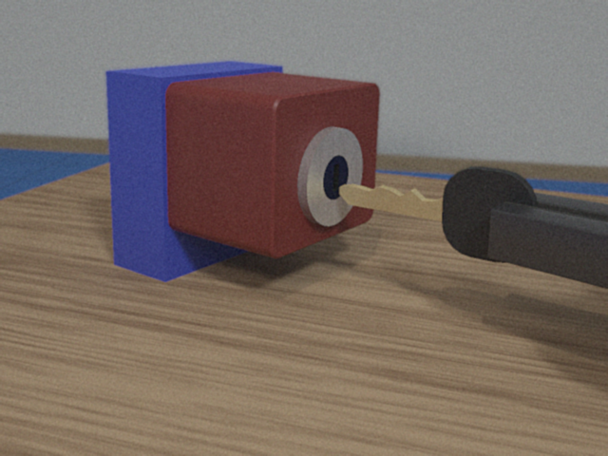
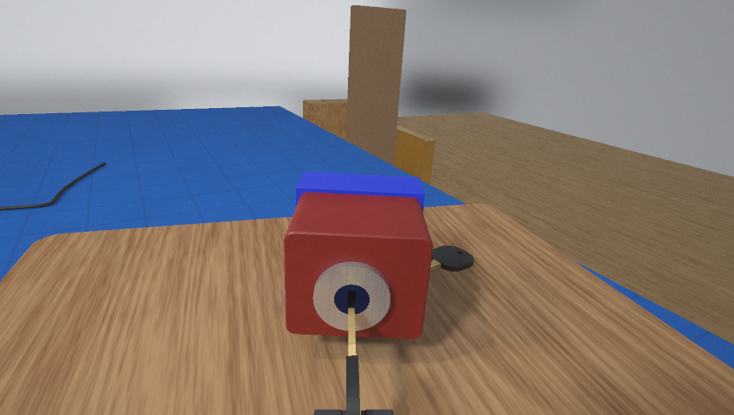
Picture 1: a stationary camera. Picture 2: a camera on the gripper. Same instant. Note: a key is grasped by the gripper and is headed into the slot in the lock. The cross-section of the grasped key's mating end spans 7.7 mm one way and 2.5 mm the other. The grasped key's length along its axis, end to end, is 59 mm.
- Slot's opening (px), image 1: (336,177)
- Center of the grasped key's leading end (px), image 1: (341,189)
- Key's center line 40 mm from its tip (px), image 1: (466,210)
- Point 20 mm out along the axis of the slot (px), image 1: (393,188)
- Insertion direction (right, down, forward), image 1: [-0.80, -0.19, 0.56]
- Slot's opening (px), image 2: (351,299)
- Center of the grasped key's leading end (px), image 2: (351,310)
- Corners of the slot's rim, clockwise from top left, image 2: (348,290), (356,290), (355,308), (347,308)
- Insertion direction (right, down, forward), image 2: [0.00, -0.38, 0.92]
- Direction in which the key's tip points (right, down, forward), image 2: [-0.05, -0.37, 0.93]
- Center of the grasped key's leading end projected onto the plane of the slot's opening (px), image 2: (351,307)
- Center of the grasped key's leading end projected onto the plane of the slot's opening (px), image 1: (335,188)
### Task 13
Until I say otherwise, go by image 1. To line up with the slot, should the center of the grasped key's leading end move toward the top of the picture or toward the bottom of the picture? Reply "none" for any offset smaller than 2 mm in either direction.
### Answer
Up
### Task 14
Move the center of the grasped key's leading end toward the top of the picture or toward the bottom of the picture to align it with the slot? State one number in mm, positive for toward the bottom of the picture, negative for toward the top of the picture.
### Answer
-3
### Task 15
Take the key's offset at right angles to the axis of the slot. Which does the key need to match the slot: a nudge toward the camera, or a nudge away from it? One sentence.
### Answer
It needs a nudge toward the camera.
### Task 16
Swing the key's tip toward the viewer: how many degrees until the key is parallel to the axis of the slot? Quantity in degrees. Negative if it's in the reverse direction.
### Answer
-2
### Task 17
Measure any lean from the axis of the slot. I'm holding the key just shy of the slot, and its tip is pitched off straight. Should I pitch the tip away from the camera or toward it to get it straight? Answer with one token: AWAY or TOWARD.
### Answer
AWAY
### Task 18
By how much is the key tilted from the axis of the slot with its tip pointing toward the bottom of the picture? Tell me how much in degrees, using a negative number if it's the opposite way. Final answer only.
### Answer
2
